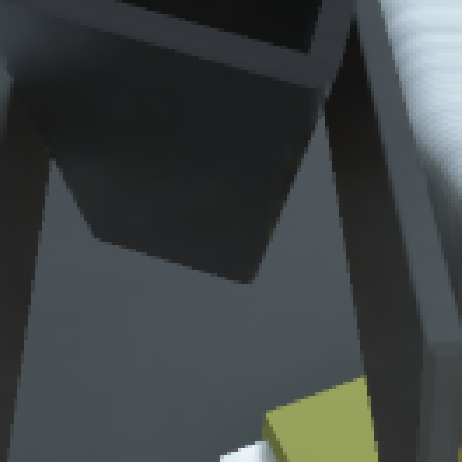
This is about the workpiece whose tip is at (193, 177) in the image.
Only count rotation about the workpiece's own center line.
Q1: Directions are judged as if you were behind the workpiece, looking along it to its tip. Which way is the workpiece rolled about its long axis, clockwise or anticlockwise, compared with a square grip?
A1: Clockwise
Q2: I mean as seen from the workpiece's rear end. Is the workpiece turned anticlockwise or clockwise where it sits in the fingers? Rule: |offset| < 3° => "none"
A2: Clockwise
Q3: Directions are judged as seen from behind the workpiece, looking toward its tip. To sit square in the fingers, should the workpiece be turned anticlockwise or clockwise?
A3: Anticlockwise
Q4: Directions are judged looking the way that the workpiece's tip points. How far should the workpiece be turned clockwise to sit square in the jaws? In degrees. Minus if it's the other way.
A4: -15.7
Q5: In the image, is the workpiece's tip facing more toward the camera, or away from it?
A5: Away
